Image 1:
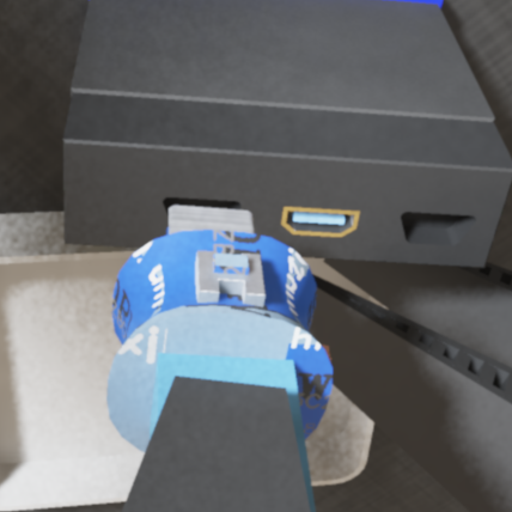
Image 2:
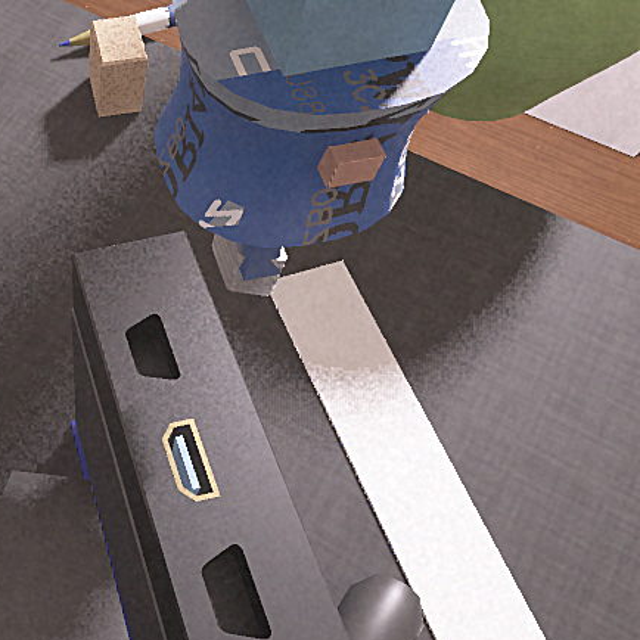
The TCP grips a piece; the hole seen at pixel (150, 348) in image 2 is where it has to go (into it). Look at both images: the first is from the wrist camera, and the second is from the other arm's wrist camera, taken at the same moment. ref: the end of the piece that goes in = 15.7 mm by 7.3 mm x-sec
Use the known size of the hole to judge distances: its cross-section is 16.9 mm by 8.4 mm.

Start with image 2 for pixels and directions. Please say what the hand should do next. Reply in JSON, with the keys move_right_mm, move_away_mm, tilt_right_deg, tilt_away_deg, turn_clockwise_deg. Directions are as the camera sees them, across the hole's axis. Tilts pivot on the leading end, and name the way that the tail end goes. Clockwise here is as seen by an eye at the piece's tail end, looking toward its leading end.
{"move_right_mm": -12.4, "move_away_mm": -6.3, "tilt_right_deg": 0, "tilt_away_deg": 1, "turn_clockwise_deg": -2}
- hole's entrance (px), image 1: (201, 215)
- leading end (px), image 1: (209, 222)
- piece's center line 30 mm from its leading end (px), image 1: (215, 329)
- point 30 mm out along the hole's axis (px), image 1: (202, 305)
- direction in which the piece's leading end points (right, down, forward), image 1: [-0.06, -0.62, 0.78]
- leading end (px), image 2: (238, 264)
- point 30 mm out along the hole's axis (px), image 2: (167, 248)
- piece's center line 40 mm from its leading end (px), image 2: (310, 44)
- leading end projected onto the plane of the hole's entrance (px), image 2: (215, 336)
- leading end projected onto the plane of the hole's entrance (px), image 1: (207, 160)
